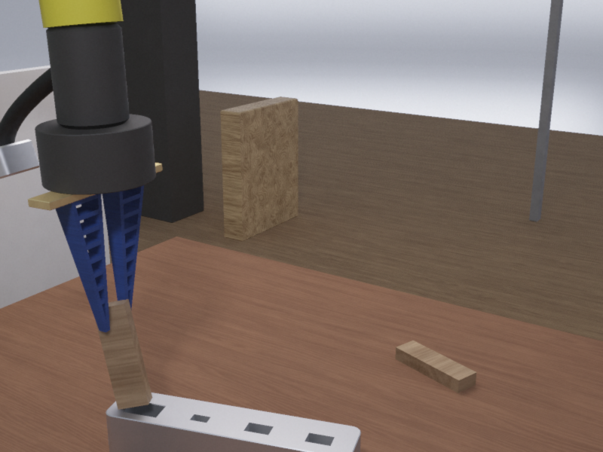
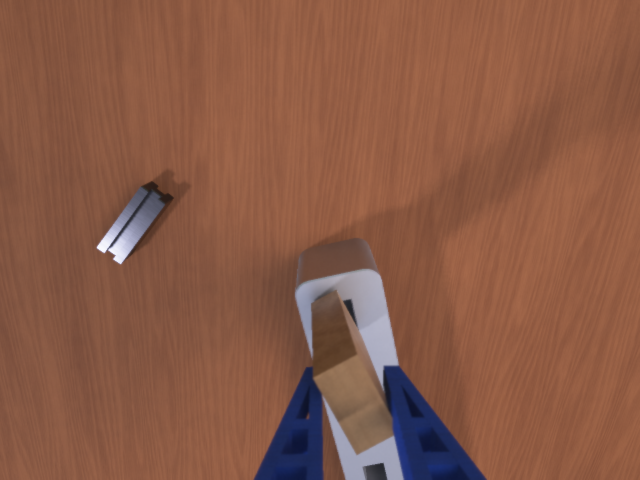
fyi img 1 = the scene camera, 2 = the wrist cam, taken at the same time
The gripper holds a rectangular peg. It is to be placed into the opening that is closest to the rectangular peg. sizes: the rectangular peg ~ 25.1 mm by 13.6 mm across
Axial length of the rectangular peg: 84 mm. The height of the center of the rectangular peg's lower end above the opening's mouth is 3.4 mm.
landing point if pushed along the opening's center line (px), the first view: x=135, y=407
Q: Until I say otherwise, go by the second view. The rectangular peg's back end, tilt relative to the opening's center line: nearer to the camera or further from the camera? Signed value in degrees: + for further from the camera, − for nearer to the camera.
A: -13
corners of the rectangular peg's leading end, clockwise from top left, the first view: x=122, y=402, x=152, y=397, x=148, y=404, x=118, y=409
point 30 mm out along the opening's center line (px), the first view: x=142, y=375
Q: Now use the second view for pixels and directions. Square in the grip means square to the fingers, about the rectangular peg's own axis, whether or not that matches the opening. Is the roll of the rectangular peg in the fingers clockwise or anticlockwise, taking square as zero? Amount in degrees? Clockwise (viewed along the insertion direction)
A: 28° anticlockwise
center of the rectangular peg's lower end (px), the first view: x=135, y=403
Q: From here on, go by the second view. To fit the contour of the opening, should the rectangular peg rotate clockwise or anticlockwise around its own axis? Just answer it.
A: clockwise
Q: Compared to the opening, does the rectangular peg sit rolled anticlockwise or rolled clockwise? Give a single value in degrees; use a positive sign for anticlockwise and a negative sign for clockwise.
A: +15
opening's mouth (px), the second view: x=339, y=329
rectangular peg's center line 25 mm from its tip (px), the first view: x=128, y=374
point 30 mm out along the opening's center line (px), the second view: x=343, y=366
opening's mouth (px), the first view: x=144, y=408
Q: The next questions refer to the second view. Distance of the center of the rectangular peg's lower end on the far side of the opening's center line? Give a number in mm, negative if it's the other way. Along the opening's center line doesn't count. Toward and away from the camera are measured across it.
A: -8
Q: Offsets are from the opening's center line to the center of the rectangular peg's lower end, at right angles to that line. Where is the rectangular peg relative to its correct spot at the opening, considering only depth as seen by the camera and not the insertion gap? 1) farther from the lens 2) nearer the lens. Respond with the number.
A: 2
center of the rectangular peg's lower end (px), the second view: x=336, y=319
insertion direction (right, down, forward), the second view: [-0.01, -0.32, 0.95]
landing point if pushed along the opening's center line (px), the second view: x=336, y=315
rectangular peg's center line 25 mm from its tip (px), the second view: x=340, y=336
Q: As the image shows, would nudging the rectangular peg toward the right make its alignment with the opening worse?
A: No
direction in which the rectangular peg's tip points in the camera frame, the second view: [-0.03, -0.09, 1.00]
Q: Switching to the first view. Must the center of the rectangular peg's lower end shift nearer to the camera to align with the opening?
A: yes
